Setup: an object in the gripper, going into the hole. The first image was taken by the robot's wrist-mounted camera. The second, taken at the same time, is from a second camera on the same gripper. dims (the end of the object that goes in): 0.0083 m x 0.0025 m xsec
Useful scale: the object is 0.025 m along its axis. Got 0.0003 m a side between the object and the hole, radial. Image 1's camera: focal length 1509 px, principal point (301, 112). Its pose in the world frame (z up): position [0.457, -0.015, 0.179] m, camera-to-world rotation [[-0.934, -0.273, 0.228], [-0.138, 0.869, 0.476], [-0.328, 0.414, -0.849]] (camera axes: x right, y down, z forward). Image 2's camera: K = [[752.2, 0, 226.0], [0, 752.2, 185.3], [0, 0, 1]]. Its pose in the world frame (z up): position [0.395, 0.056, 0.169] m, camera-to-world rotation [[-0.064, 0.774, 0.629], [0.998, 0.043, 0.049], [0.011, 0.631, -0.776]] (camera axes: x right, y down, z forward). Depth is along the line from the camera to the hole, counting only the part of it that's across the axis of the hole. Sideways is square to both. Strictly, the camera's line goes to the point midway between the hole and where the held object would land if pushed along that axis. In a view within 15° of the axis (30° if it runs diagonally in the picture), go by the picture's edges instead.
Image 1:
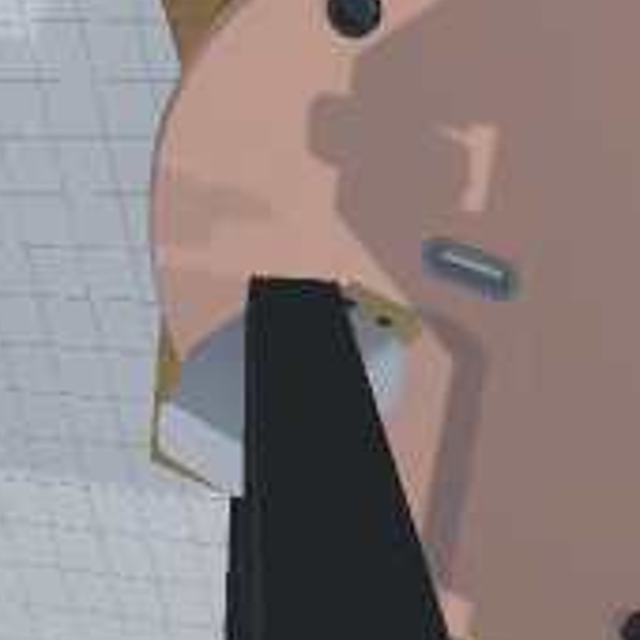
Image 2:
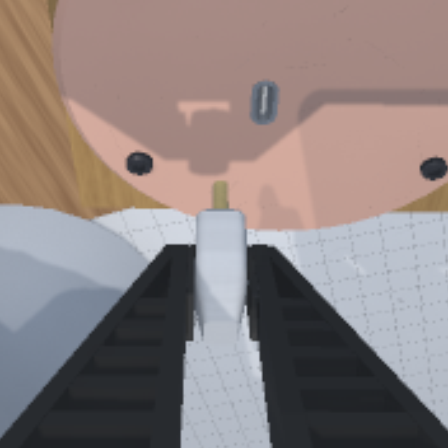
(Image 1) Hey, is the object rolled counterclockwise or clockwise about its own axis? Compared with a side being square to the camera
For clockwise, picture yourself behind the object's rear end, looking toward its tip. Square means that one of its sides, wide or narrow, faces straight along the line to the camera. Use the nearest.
counterclockwise
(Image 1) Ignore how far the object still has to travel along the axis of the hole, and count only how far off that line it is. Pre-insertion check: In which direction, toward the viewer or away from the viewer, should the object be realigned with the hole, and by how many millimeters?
Away from the viewer, 7.5 mm
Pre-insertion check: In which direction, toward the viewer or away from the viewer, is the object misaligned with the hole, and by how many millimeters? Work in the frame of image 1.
Toward the viewer, 7.5 mm
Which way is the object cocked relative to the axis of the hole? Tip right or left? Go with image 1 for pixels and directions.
right
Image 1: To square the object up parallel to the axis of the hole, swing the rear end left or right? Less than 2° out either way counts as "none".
right
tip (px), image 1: (385, 307)
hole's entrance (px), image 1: (469, 268)
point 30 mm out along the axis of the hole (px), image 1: (342, 429)
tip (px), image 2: (220, 193)
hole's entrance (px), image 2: (264, 103)
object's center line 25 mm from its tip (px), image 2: (220, 333)
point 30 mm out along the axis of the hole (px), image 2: (272, 225)
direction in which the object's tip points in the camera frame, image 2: [-0.01, -0.83, 0.56]
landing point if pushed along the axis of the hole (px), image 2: (220, 104)
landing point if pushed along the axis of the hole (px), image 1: (479, 197)
